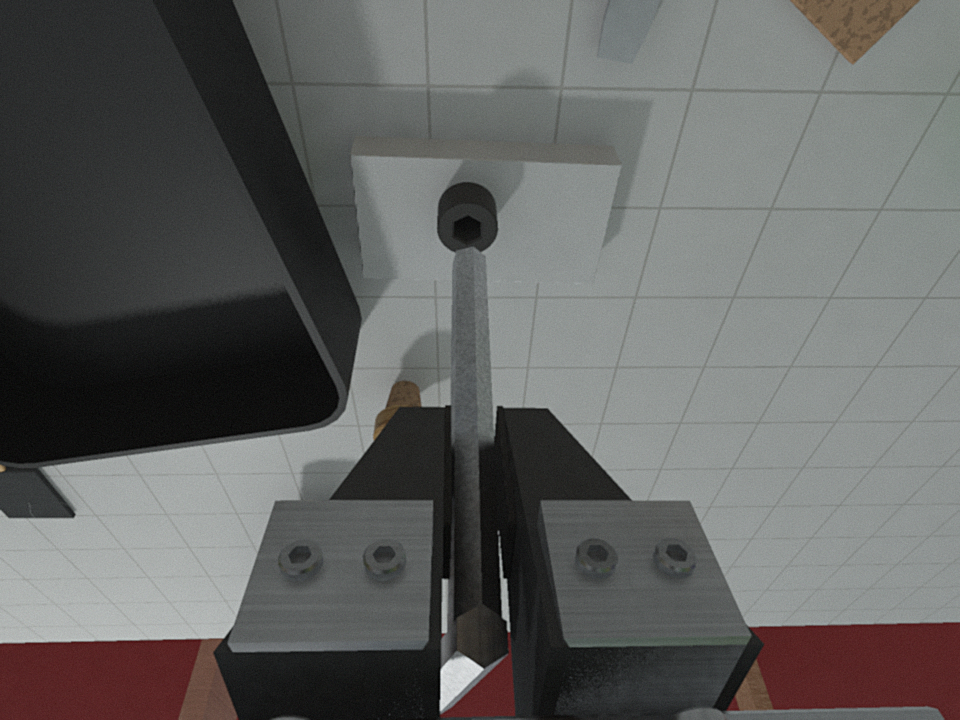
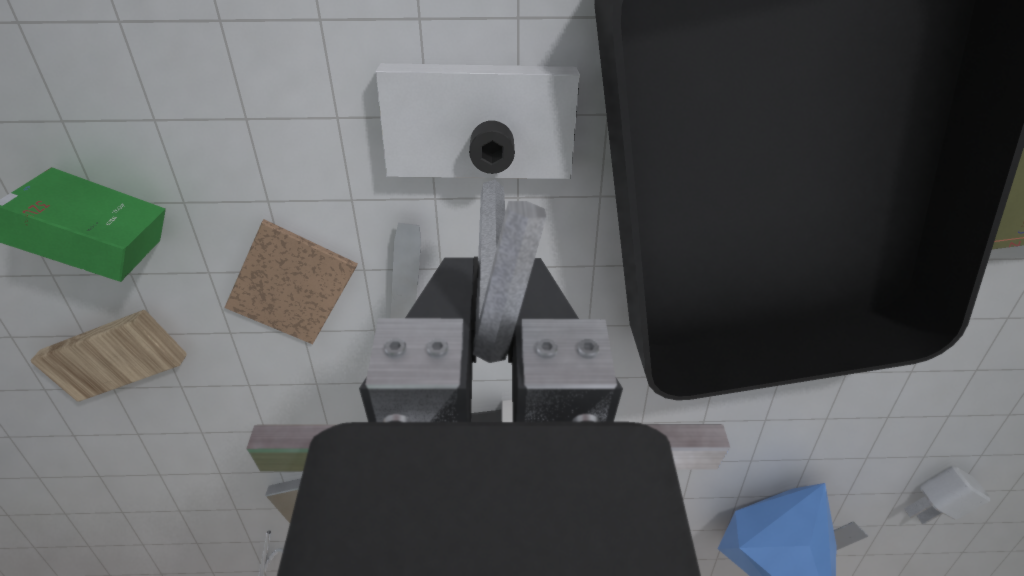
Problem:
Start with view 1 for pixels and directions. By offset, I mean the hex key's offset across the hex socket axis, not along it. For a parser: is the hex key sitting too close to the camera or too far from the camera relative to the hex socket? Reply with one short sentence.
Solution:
It is too close to the camera.
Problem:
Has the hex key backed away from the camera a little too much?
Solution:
No
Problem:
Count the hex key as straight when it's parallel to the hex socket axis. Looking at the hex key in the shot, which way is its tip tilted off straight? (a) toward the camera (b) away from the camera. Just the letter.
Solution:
a
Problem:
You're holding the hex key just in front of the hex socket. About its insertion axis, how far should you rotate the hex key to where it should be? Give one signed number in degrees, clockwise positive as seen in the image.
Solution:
-12°
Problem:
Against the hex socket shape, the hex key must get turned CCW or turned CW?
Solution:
CCW
